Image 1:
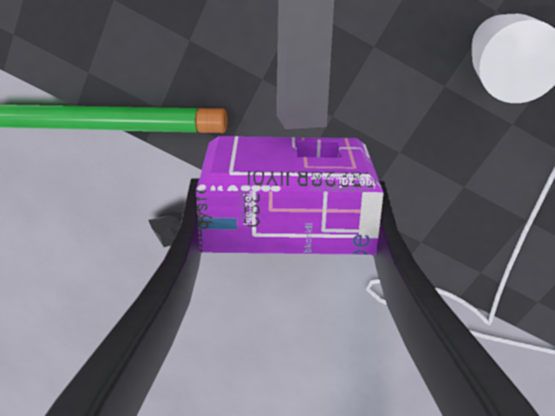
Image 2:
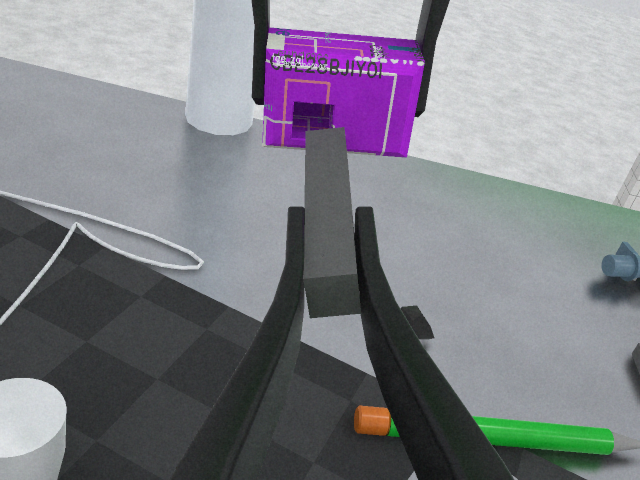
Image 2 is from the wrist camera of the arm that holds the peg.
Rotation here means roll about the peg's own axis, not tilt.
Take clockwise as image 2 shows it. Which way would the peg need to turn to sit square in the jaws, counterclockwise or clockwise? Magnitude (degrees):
clockwise, 7°
